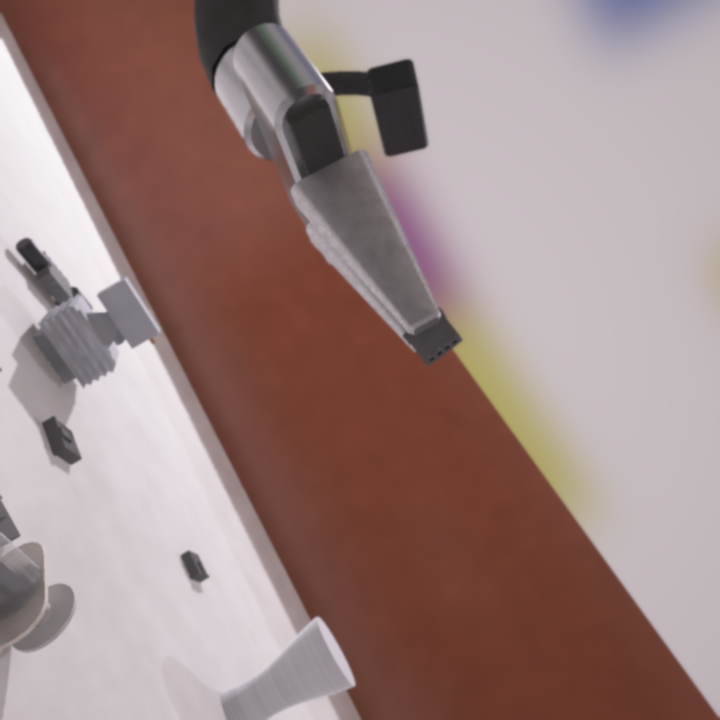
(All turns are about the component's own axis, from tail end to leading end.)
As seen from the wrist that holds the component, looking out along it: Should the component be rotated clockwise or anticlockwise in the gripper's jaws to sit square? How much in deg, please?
anticlockwise, 12 degrees
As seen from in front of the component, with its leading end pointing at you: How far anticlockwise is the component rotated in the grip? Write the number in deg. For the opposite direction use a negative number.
12
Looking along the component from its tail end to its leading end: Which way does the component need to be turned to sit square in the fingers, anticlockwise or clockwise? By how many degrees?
anticlockwise, 12 degrees
